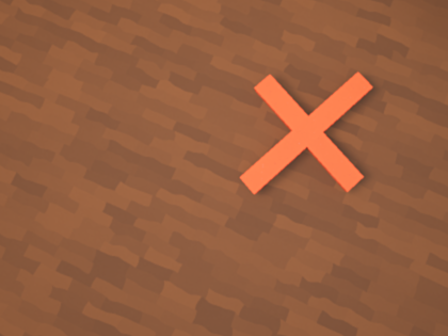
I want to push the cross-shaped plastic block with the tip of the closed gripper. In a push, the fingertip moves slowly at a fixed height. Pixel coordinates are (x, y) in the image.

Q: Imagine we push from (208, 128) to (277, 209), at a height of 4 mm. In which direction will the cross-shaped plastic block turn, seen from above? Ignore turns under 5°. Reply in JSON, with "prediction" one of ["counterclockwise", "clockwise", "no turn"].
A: {"prediction": "counterclockwise"}
